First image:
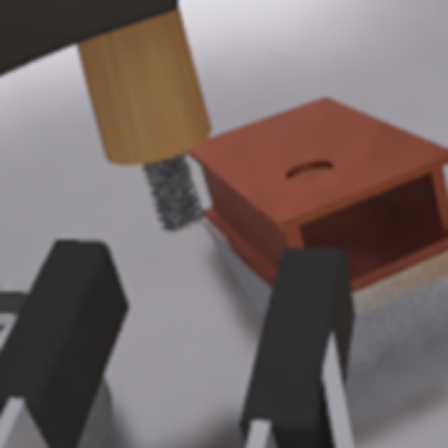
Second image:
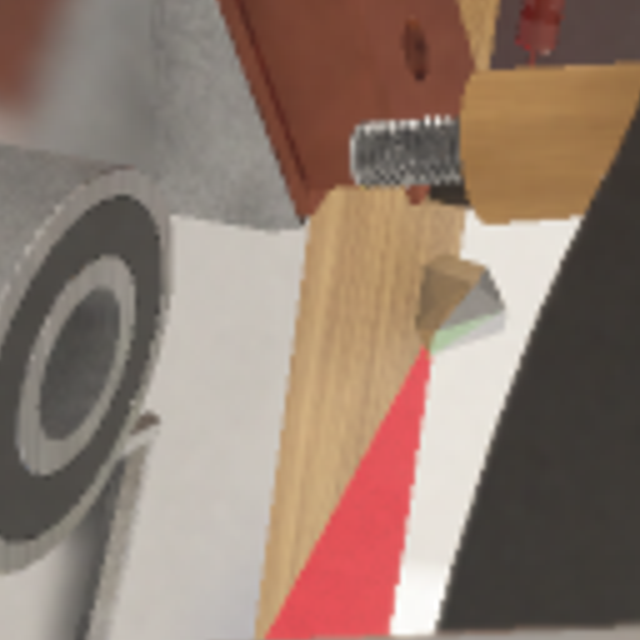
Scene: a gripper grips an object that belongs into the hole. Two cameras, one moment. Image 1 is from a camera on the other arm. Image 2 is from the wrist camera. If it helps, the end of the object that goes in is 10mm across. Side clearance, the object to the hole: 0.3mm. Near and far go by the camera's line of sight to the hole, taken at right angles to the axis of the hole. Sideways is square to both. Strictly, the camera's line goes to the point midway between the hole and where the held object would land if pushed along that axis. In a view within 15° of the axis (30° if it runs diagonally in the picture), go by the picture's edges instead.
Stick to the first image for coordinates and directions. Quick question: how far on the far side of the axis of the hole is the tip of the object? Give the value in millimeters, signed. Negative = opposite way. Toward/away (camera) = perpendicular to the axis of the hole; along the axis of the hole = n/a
-9.8

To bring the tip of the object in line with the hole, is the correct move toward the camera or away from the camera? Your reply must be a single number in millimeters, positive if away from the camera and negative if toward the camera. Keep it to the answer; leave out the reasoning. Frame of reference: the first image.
9.8

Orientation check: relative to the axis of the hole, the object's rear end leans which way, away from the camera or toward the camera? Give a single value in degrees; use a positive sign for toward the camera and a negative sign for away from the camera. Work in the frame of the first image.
2

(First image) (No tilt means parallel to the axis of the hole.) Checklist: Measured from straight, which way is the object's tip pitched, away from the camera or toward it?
The tip is pitched 2° away from the camera.
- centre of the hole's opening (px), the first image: (309, 170)
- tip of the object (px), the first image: (182, 221)
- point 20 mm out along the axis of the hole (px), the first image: (288, 84)
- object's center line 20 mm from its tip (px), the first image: (156, 132)
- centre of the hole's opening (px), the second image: (416, 50)
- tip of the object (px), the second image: (362, 155)
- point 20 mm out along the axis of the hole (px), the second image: (532, 37)
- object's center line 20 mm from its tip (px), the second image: (497, 146)
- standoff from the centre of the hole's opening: 0.3 mm
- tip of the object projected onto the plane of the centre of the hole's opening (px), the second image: (359, 156)
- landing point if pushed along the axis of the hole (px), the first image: (182, 223)

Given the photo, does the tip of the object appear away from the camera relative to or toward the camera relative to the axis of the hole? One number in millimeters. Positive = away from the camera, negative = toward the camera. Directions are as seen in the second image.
-26.7

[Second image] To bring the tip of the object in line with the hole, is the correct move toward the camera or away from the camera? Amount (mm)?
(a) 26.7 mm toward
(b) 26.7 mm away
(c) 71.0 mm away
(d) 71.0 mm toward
b
